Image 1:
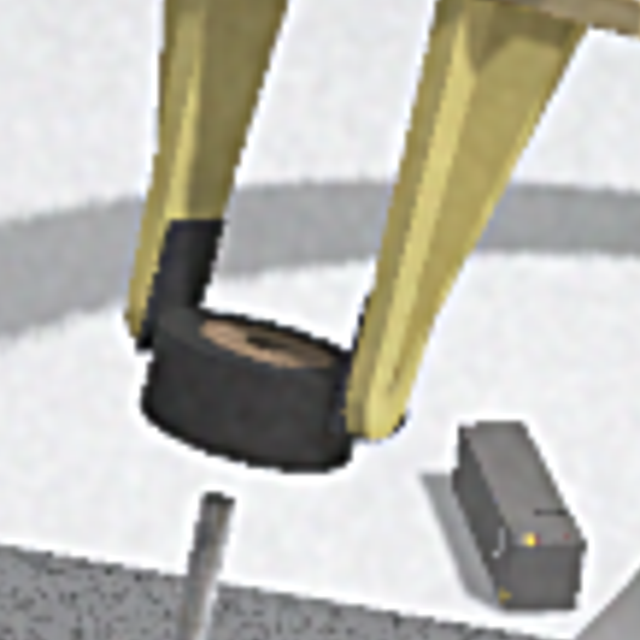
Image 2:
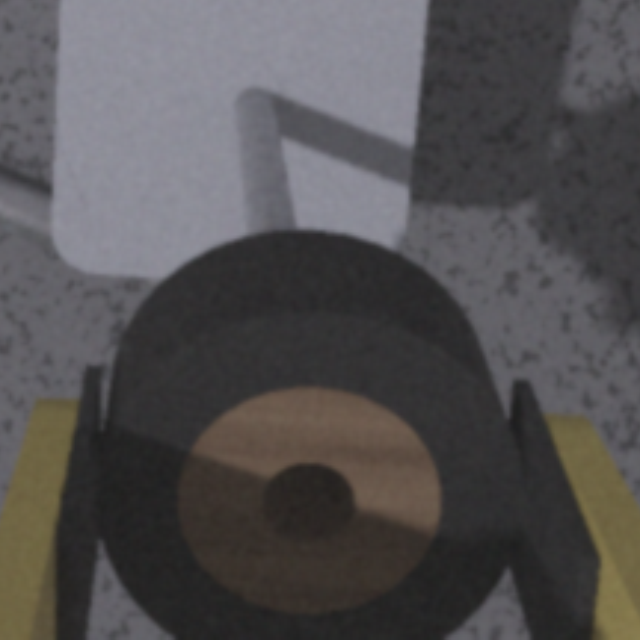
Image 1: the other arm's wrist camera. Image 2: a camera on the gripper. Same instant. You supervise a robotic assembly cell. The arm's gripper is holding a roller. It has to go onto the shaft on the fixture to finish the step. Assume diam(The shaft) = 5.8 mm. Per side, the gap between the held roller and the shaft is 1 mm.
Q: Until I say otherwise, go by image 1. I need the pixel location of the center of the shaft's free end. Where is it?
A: [219, 499]
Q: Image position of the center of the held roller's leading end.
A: [244, 433]
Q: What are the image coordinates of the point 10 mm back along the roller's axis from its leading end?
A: [259, 374]
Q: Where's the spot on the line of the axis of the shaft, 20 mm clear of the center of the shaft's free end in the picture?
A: [245, 378]
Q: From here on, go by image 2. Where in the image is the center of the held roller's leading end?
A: [298, 396]
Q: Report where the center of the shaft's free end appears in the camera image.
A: [280, 292]
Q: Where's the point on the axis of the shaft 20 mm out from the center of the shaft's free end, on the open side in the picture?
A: [296, 402]
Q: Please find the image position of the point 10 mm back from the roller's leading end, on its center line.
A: [304, 465]
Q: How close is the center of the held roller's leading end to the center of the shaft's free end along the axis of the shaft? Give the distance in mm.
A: 9 mm
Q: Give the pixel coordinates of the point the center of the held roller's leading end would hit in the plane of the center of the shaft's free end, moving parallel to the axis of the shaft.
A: [290, 345]
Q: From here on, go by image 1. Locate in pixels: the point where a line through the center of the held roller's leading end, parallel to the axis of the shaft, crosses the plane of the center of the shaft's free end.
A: [231, 489]
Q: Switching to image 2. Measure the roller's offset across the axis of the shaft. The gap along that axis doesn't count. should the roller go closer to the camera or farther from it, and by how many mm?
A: closer to the camera, 6 mm
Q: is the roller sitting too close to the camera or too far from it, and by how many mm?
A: too far from the camera, 6 mm
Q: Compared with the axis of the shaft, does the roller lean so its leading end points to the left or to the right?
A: Right
